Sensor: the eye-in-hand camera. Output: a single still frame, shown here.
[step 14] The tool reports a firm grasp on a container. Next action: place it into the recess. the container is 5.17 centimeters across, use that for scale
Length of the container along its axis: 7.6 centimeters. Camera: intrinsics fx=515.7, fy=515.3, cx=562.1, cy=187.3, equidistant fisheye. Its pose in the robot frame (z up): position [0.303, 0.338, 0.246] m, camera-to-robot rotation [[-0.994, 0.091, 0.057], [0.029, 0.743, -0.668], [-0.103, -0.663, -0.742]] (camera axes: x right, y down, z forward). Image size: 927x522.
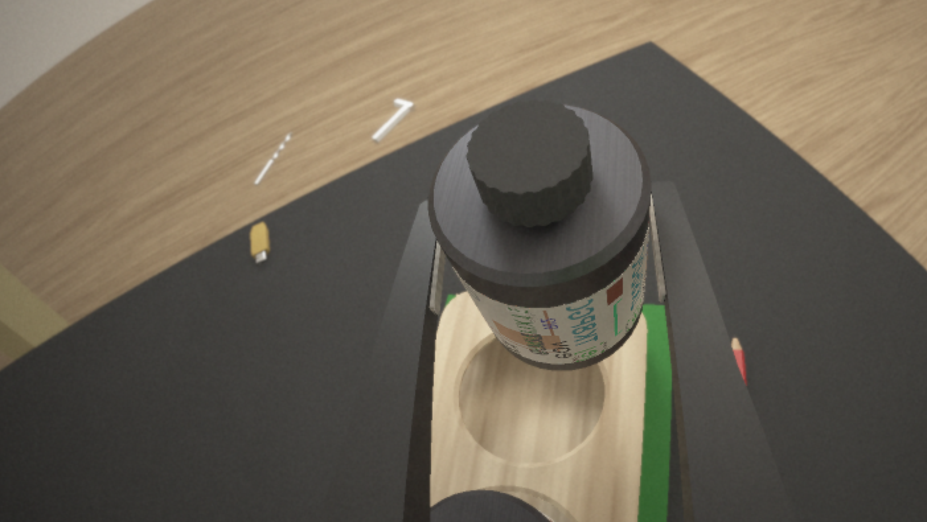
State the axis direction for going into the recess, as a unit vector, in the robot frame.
[0.00, 0.00, -1.00]
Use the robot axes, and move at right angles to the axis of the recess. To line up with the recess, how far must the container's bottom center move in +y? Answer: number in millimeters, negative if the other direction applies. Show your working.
Move right ≈ -22.7 mm, along [-0.96, -0.27, 0.00]
Move away from the camera ≈ -6.6 mm, along [0.27, -0.96, 0.00]
y: -22.7 × -0.27 + -6.6 × -0.96 = 12.5 mm
Final answer: 12.5
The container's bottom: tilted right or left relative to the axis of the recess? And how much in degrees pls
Right, 2°
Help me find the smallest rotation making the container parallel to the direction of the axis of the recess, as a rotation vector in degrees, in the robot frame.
[5, 0, 0]
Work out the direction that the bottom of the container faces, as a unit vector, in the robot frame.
[0.00, -0.09, -1.00]
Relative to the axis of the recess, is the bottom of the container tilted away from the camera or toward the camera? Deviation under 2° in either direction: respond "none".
Away
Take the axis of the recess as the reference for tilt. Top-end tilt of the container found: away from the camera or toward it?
The top end is tilted 5° toward the camera.
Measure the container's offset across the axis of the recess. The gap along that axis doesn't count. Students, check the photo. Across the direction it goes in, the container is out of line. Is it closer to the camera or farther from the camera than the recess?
Farther
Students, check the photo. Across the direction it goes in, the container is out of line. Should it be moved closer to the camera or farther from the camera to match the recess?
Closer
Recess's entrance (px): [529, 390]
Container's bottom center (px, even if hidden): [564, 297]
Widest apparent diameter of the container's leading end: 144 px
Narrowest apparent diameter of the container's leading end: 129 px
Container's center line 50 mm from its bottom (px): [543, 212]
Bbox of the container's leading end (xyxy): [493, 235, 637, 366]
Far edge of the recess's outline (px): [510, 328]
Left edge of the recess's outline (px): [459, 411]
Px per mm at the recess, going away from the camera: 2.2
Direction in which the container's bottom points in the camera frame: [0.10, 0.60, 0.80]
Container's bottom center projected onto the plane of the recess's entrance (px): [577, 360]
